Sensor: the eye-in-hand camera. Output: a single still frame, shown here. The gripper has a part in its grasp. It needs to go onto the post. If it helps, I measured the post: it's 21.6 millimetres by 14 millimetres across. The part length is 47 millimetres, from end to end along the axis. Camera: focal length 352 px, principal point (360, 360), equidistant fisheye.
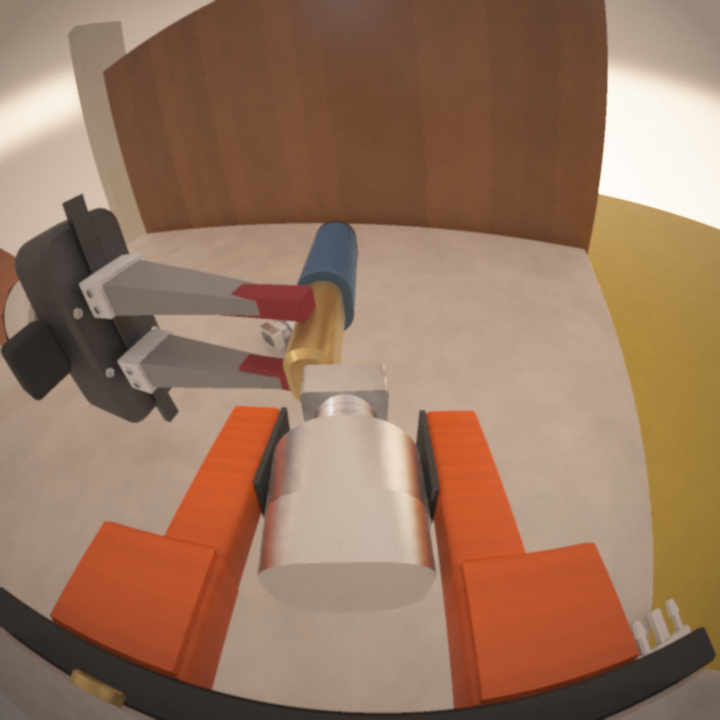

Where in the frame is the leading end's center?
(346, 404)
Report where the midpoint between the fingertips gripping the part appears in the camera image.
(352, 426)
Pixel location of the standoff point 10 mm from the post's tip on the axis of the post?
(305, 410)
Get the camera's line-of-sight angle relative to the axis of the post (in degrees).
43°
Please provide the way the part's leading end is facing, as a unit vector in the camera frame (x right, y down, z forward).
[-0.03, -0.62, 0.78]
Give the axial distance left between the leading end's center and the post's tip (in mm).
9.0 mm
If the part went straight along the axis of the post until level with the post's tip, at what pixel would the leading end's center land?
(347, 379)
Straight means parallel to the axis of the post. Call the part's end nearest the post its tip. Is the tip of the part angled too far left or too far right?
Too far left
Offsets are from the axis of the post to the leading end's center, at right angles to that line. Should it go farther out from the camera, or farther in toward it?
Farther out from the camera, 3.1 mm.
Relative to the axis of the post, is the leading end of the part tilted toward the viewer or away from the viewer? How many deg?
Away, 1°
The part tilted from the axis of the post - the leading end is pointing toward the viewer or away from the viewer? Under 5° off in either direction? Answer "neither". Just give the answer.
neither
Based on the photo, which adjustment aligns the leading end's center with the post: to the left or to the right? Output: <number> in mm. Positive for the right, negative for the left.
-9.9
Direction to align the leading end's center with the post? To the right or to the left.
Left
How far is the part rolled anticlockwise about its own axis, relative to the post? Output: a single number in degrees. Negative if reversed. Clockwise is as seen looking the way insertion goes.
-5
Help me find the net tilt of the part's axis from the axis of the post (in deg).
3°
